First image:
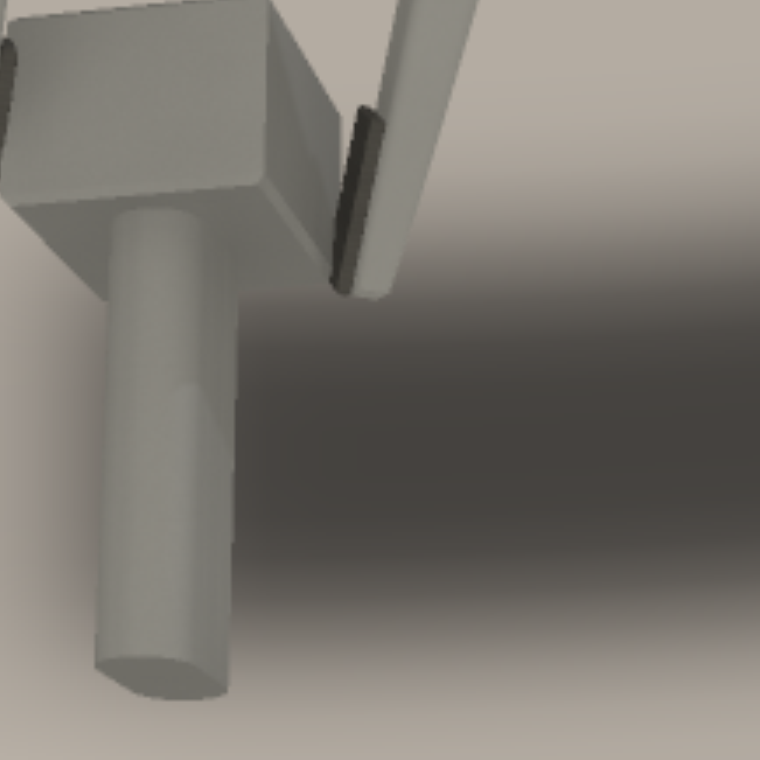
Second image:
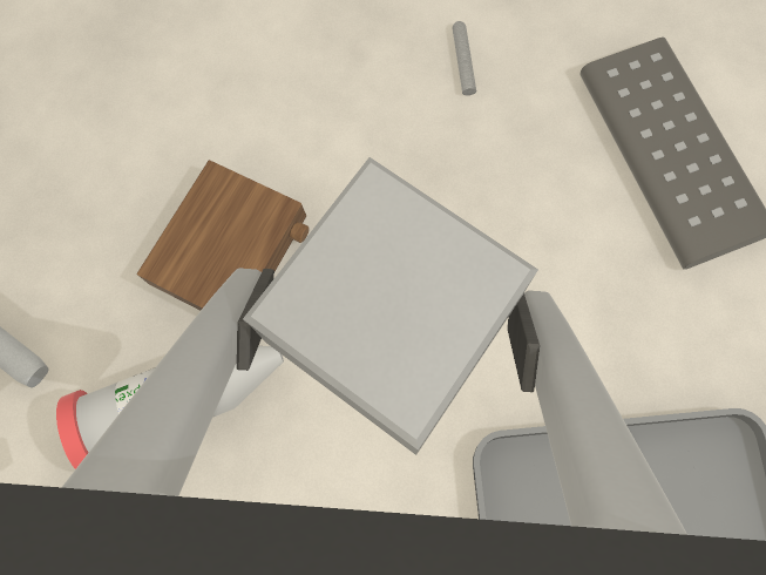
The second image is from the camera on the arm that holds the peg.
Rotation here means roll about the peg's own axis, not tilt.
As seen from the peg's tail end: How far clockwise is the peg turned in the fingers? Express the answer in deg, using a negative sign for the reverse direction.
31

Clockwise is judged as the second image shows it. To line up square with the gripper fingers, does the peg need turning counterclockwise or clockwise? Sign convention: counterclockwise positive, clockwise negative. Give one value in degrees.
31

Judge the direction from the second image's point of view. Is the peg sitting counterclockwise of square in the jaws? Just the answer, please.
No
